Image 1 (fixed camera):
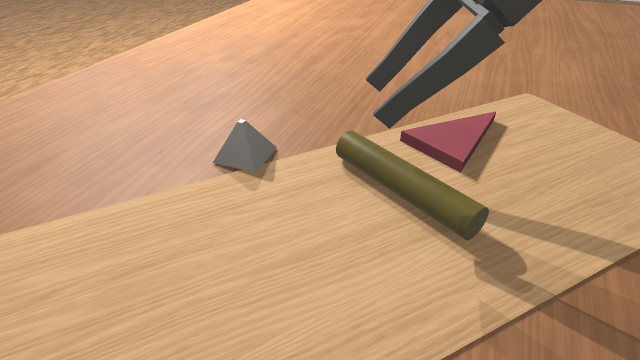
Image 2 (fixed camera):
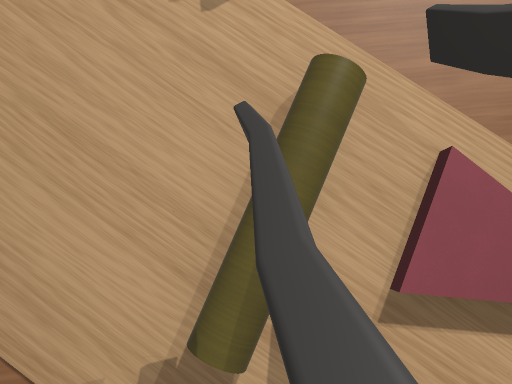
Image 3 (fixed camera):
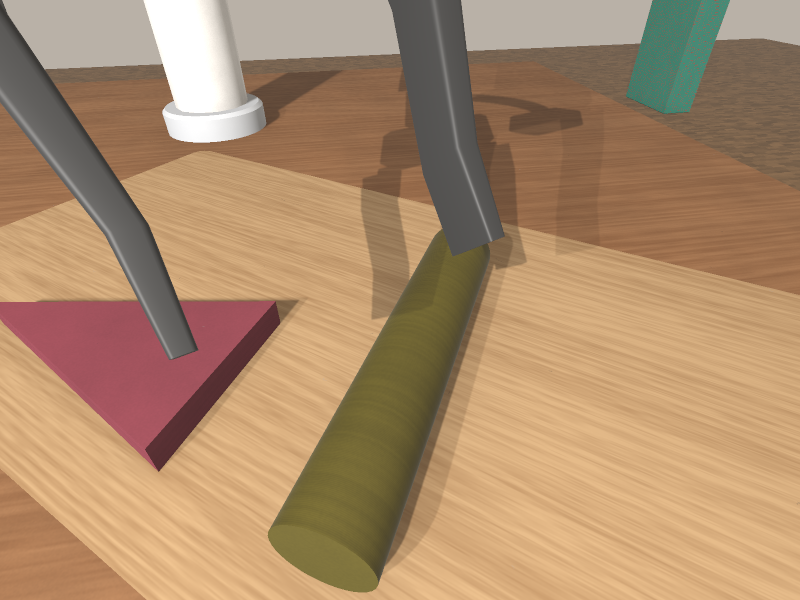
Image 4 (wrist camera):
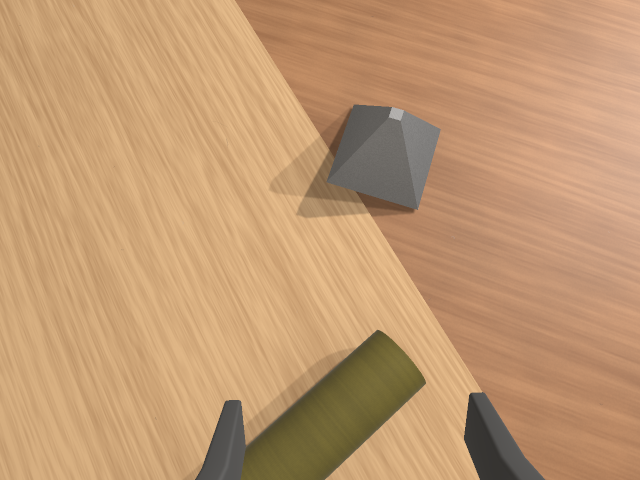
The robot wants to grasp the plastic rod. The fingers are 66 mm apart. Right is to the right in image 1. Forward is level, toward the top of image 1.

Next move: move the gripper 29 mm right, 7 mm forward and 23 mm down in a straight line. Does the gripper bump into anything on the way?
No.
